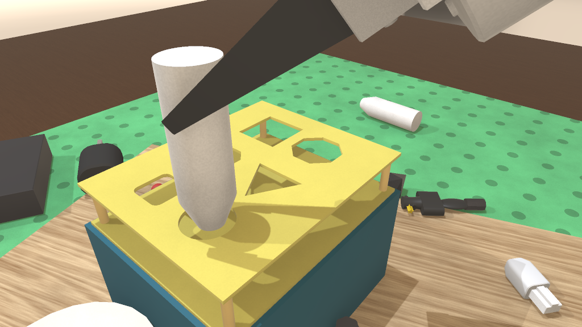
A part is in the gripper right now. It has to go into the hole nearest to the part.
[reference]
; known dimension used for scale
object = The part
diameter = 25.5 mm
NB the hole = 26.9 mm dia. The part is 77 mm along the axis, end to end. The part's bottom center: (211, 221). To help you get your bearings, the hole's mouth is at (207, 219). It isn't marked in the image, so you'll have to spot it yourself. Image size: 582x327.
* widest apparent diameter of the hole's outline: 59 px
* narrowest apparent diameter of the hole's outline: 37 px
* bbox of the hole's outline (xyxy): [178, 201, 236, 239]
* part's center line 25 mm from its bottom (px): (205, 176)
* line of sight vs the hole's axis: 50.0°
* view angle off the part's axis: 51.4°
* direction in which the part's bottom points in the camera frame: [0.01, 0.85, 0.52]
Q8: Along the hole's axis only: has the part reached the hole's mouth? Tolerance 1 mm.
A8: yes
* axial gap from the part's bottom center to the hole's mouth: 0 mm
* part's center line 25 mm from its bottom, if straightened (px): (205, 177)
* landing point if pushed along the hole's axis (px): (211, 222)
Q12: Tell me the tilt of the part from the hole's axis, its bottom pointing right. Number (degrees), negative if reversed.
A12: 0.3
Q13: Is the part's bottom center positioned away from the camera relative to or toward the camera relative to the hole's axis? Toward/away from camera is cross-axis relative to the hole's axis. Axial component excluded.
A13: toward
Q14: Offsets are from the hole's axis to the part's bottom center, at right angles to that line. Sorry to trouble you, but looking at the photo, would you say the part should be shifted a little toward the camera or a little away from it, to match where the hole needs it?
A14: away
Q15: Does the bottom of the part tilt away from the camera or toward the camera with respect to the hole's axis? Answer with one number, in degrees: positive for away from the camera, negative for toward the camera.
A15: -1.7
